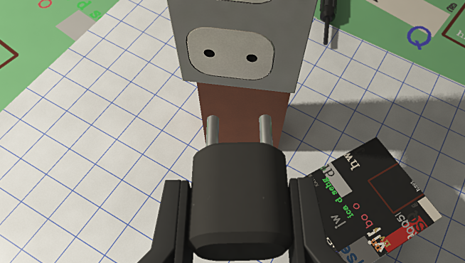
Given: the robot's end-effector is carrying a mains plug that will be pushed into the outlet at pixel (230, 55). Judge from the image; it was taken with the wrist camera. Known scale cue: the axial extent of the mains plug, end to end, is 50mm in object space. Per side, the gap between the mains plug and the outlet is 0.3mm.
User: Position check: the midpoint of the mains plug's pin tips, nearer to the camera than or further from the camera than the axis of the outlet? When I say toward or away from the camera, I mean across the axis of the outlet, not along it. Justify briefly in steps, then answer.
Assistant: Tip at [239, 117], outlet at [230, 55]
Gap along the axis ≈ 40.1 mm
Pushed straight in, it lands at [250, 35]
Its miss has a component of 23.4 px nearer to the camera
Scale that way ≈ 1.68 px/mm
Offset = 23.4 / 1.68 = 13.9 mm
Answer: Nearer

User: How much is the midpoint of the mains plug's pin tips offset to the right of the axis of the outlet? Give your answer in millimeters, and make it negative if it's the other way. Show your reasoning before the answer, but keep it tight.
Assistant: Tip at [239, 117], outlet at [230, 55]
Gap along the axis ≈ 40.1 mm
Pushed straight in, it lands at [250, 35]
Its miss has a component of 16.8 px to the right
Scale that way ≈ 2.35 px/mm
Offset = 16.8 / 2.35 = 7.1 mm
Answer: 7.1

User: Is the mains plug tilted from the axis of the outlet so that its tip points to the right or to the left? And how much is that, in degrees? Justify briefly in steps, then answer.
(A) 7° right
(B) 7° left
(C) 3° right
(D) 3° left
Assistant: Tip at [239, 117]
50 mm back along its center line: [240, 250]
If it were straight, that would be at [220, 254]
The difference has a component of 18.6 px to the right
At about 3.29 px/mm, that's 18.6 / 3.29 = 5.7 mm
Its back end leans asin(5.7 / 50) = 7° that way, so its tip points to the left
Answer: B

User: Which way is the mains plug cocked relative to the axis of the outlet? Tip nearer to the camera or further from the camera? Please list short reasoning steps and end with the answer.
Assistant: Tip at [239, 117]
50 mm back along its center line: [240, 250]
If it were straight, that would be at [220, 254]
The difference has a component of 3.8 px nearer to the camera
At about 0.71 px/mm, that's 3.8 / 0.71 = 5.4 mm
Its back end leans asin(5.4 / 50) = 6° that way, so its tip points further from the camera
Answer: Further
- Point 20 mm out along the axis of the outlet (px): [224, 92]
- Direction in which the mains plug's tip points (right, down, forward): [-0.03, -0.87, 0.50]
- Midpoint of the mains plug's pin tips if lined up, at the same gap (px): [217, 133]
